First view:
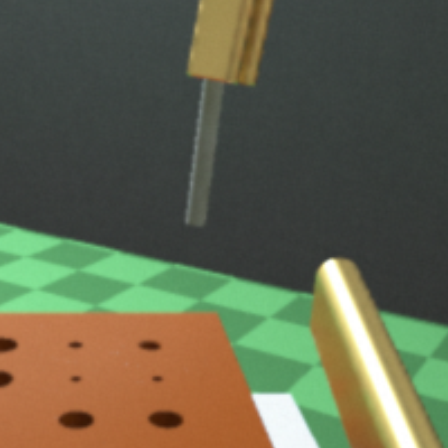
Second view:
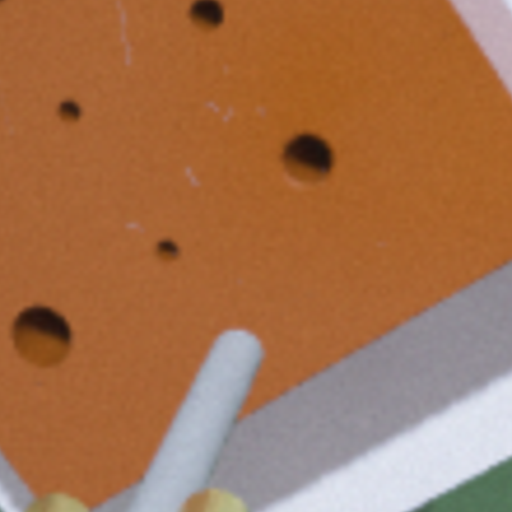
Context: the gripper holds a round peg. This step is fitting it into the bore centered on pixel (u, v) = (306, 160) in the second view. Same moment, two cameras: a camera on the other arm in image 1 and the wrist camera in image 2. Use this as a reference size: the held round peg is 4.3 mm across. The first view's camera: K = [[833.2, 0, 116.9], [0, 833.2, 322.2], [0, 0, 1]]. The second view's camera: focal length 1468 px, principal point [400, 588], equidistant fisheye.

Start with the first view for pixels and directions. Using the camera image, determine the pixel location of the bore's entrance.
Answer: [150, 345]
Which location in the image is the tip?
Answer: [195, 223]
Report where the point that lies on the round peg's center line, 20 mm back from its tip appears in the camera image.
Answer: [207, 133]
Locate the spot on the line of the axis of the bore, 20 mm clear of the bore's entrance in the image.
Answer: [153, 267]
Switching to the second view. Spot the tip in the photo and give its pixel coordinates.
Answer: [237, 353]
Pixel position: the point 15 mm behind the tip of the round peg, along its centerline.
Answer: [201, 428]
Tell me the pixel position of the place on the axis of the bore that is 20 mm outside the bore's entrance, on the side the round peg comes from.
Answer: [262, 205]
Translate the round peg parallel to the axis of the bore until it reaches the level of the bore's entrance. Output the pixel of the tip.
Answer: [311, 252]
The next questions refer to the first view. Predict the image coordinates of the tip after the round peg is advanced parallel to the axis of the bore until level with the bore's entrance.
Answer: [187, 353]
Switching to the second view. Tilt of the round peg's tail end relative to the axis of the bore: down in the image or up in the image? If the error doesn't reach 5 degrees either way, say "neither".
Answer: neither
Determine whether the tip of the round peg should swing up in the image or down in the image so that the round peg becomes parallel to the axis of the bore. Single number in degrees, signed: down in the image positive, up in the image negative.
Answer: 3
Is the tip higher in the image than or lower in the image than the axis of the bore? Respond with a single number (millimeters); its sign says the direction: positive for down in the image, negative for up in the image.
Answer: 9.8
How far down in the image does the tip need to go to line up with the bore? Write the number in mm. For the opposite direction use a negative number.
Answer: -9.8
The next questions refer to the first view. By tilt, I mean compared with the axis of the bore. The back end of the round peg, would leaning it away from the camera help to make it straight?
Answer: No
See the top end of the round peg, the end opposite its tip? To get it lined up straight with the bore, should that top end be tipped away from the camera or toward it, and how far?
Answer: Toward the camera, 2 degrees.
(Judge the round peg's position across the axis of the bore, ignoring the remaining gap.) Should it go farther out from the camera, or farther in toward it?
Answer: Farther out from the camera, 3.9 mm.
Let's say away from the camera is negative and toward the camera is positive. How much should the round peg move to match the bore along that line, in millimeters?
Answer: -3.9 mm
